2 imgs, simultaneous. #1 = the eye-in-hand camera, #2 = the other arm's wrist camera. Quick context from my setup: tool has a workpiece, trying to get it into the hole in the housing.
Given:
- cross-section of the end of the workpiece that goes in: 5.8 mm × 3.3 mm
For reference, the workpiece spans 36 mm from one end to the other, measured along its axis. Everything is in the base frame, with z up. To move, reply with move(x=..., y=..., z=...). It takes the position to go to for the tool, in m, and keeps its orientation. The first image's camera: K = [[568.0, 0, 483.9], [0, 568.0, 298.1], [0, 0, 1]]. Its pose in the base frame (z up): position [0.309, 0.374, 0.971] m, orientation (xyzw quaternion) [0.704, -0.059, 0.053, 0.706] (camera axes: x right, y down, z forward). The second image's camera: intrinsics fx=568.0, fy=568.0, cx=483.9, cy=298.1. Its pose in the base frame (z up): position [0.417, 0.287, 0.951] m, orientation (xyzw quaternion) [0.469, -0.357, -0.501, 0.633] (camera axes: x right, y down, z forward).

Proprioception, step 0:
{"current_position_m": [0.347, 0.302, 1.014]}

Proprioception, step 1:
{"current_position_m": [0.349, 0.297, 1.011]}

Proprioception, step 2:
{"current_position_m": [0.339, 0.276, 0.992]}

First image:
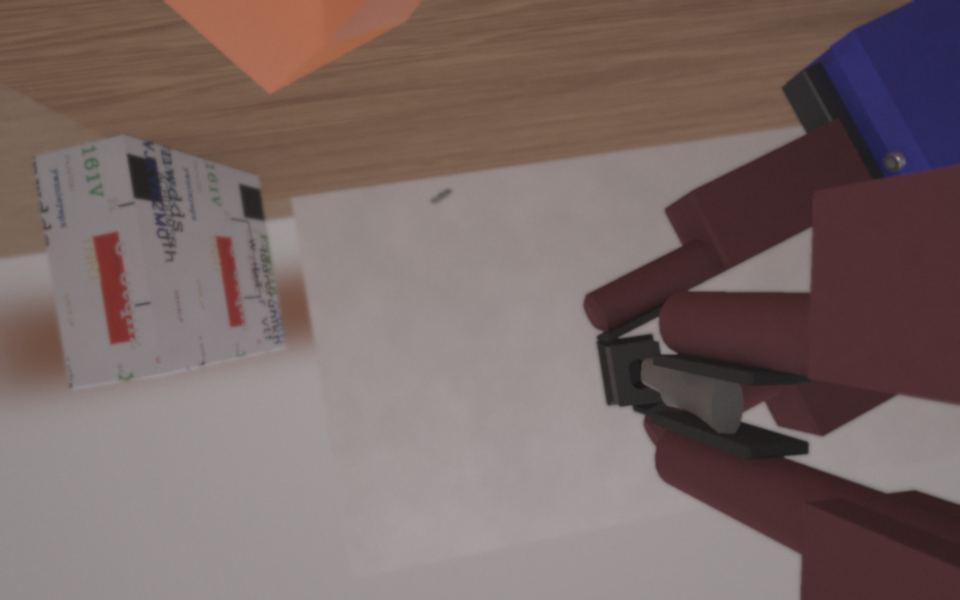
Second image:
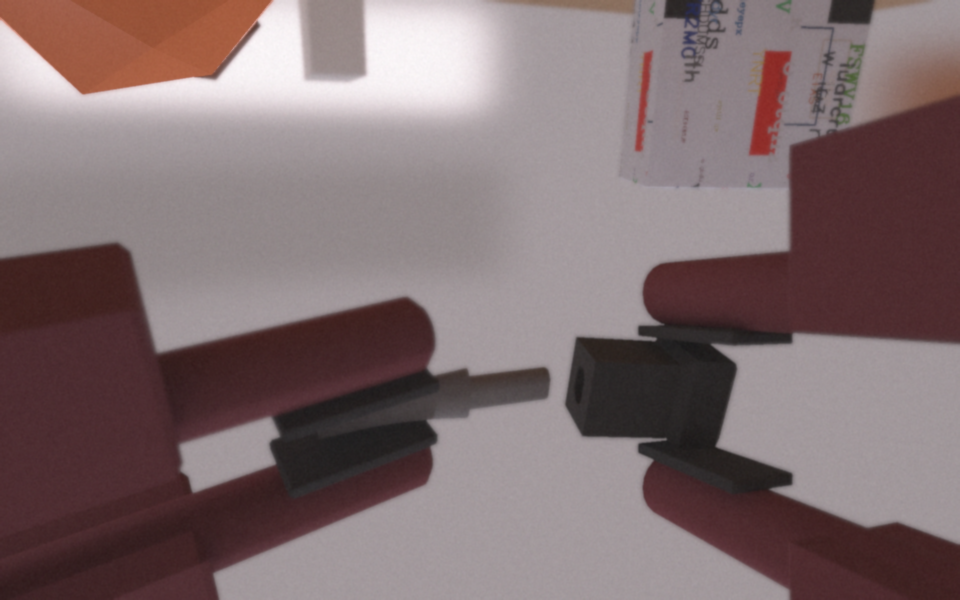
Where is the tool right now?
[0.339, 0.276, 0.992]
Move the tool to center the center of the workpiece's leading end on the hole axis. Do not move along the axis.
move(x=0.338, y=0.276, z=0.993)
